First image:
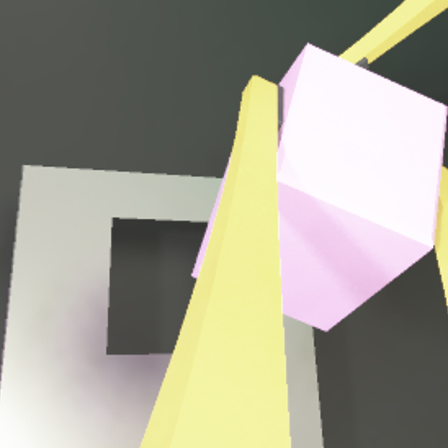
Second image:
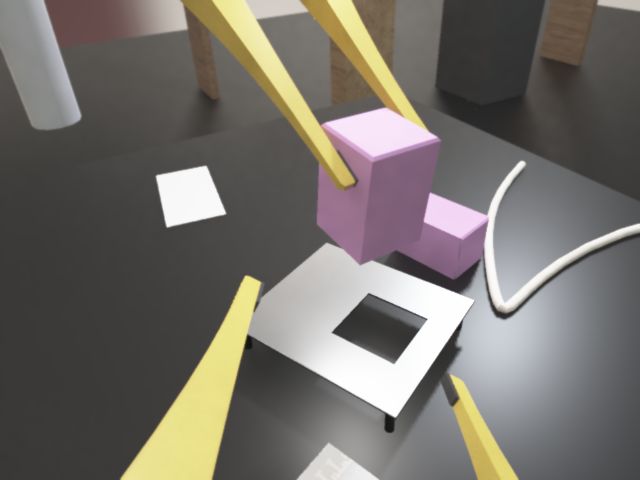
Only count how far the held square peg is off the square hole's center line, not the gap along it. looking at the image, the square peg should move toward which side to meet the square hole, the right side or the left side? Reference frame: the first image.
the left side
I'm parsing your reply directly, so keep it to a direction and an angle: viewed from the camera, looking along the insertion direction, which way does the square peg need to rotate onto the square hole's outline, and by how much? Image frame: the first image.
counterclockwise 20.8°
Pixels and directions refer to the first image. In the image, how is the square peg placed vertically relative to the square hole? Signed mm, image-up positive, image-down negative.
-4.3 mm
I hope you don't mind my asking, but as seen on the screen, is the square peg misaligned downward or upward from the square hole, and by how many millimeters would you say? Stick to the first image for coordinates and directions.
Downward, 4.3 mm
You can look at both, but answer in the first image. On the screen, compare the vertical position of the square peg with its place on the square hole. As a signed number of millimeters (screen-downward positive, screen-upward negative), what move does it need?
-4.3 mm
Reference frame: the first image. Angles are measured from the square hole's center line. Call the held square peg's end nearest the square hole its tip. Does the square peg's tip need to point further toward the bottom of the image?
No
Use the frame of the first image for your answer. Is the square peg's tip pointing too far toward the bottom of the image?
Yes
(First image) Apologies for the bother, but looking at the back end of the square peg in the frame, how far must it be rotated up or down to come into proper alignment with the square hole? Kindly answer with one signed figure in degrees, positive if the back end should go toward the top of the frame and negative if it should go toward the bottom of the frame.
-5.5°
